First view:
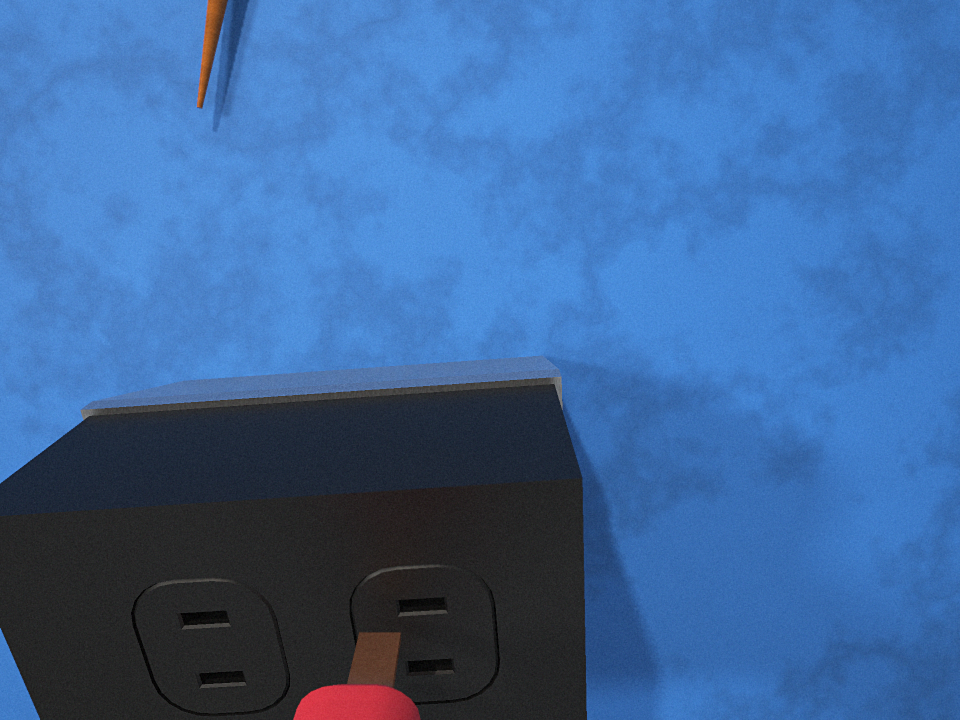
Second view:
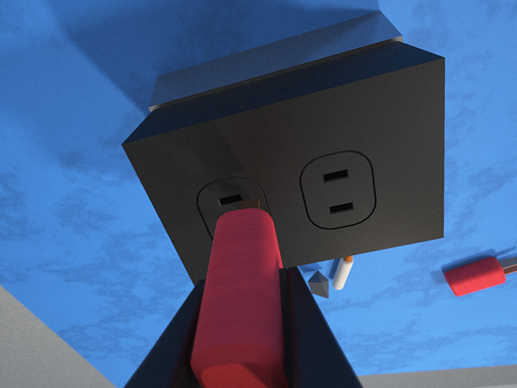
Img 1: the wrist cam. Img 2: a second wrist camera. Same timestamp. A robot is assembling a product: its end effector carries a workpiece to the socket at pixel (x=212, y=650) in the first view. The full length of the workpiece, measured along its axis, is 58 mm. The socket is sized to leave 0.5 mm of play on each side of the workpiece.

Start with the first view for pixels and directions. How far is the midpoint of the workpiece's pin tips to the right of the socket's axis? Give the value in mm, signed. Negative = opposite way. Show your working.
Leading end at (382, 666), socket at (212, 650)
Gap along the axis ≈ 4.6 mm
Pushed straight in, it lands at (386, 643)
Its miss has a component of 163.0 px to the right
Scale that way ≈ 6.16 px/mm
Offset = 163.0 / 6.16 = 26.5 mm
Answer: +26.5
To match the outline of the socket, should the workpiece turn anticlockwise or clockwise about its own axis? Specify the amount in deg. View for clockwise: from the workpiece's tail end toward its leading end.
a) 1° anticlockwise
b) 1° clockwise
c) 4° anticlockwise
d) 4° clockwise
c
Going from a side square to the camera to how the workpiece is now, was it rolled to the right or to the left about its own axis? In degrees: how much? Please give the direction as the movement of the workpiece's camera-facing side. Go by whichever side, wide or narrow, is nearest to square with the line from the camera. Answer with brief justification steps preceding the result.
Across its leading end, its midline runs from (362, 666) to (402, 666)
Square to the camera, that would run from (362, 663) to (402, 669)
So it's rolled about 11° to the left
Answer: 11° left
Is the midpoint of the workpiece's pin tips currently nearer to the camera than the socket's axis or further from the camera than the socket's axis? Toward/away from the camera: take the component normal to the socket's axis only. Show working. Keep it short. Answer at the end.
The first view: leading end at (382, 666), socket at (212, 650)
The second view: leading end at (253, 217), socket at (338, 192)
Let g be the gap along the axis, d the offset away from the first view's camera, and s the offset to the right in the first view
s ≈ 26.4 mm
In the first view it looks -6.1 mm out along the axis: 0.76 g + 0.64 d - 0.09 s = -6.1
In the second view it looks -1.8 mm out along the axis: 0.55 g - 0.7 d - 0.46 s = -1.8
Solving: g = 4.5 mm, d = -11.2 mm
Answer: nearer
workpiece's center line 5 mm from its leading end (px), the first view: (377, 693)
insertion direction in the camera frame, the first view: [0.00, -0.35, 0.94]
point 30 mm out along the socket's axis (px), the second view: (362, 254)
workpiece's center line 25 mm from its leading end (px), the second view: (251, 273)
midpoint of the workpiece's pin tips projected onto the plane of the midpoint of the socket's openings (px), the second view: (253, 209)
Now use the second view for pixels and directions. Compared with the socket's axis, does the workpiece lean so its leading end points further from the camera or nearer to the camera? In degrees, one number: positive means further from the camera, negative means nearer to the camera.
-1
